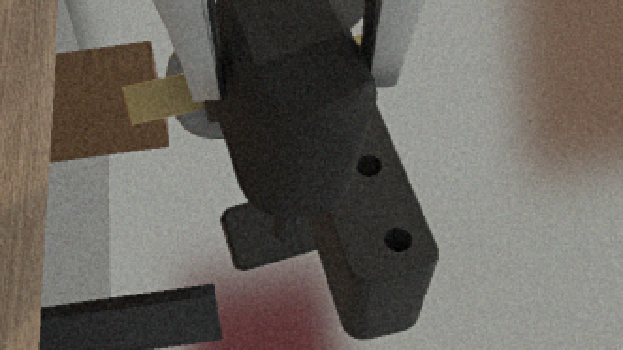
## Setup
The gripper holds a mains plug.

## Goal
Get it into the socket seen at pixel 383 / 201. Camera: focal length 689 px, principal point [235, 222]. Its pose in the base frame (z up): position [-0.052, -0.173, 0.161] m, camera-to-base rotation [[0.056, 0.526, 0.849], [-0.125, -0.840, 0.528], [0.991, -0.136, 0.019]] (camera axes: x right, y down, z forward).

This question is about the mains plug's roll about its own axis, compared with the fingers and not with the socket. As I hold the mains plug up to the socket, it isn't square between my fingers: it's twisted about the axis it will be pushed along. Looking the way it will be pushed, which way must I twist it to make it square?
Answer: Clockwise
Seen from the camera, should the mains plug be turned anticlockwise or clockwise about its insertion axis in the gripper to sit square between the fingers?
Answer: Clockwise
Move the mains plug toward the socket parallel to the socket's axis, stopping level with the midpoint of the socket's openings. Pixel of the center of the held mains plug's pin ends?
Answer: [270, 207]
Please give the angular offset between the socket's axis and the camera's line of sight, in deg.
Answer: 33.5°
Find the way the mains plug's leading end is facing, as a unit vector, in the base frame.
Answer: [0.99, 0.01, -0.10]
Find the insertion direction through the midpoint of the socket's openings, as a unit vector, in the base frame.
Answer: [1.00, 0.00, 0.03]
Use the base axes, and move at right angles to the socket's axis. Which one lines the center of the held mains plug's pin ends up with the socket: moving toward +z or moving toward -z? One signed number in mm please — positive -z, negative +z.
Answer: -23
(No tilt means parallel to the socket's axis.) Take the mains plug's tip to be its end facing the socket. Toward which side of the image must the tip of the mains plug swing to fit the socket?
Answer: Right
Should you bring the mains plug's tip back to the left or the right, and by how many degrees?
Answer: The right, 7.9°
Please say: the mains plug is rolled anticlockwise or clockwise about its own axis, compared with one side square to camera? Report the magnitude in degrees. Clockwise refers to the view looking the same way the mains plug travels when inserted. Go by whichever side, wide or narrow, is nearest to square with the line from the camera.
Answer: anticlockwise, 23.5°
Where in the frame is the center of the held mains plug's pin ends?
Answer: [269, 194]
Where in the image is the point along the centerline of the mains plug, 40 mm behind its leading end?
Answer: [292, 49]
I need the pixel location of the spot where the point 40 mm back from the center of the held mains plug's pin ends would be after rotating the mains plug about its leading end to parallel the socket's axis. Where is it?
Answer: [256, 51]
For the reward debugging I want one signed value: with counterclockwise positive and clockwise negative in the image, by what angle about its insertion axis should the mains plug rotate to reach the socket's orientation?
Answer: -2.5°
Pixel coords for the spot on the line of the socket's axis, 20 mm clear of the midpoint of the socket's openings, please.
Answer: [393, 142]
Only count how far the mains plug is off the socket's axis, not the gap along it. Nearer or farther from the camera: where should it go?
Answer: farther
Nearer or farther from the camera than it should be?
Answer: nearer
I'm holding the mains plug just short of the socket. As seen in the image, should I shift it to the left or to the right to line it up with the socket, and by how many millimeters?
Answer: To the right, 23 mm
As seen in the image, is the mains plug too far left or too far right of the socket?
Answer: Too far left
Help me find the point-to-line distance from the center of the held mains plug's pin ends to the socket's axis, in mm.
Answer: 23 mm
